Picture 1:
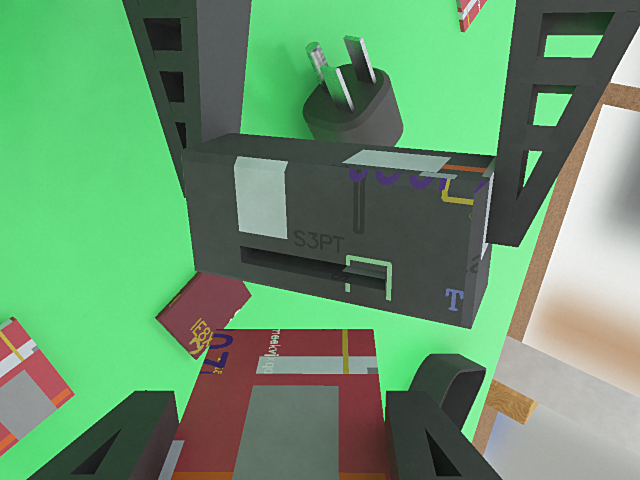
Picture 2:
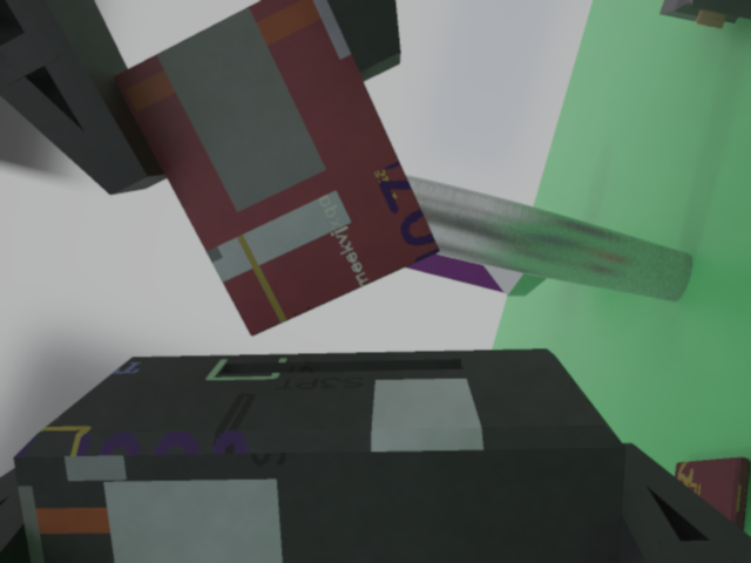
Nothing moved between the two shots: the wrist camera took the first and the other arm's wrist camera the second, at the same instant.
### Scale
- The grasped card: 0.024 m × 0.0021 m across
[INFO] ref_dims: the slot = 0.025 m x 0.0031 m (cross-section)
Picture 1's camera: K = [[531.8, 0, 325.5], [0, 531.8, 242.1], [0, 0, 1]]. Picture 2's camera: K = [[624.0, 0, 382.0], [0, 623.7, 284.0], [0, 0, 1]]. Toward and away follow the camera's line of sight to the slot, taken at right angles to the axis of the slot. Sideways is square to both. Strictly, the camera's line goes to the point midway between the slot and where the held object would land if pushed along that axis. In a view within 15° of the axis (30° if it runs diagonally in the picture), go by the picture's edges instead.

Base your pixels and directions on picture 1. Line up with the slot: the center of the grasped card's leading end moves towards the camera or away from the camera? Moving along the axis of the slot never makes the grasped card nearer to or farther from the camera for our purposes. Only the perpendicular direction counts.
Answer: towards

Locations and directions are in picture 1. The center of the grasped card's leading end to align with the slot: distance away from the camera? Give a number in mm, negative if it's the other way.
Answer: -7

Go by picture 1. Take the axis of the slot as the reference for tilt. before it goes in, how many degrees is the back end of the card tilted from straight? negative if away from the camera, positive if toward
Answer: +15°

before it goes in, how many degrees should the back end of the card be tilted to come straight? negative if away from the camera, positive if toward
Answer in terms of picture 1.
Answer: -15°

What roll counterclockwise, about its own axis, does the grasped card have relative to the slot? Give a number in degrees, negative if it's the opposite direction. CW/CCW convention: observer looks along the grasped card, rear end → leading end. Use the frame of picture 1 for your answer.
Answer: 0

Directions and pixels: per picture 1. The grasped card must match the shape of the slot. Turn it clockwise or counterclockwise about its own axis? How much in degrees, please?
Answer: 0°

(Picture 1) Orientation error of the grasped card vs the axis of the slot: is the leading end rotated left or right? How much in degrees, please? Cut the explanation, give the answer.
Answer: 18° left
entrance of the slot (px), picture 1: (308, 267)
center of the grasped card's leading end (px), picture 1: (294, 334)
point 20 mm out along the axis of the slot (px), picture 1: (237, 331)
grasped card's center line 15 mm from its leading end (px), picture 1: (286, 399)
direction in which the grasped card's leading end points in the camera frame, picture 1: [0.02, -0.40, 0.92]
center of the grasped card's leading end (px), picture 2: (345, 293)
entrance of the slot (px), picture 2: (342, 366)
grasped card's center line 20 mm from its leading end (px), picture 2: (265, 132)
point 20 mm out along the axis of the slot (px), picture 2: (333, 170)
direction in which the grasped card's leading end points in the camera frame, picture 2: [0.42, 0.89, 0.19]
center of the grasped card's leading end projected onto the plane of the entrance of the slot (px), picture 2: (347, 340)
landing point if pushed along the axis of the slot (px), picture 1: (311, 316)
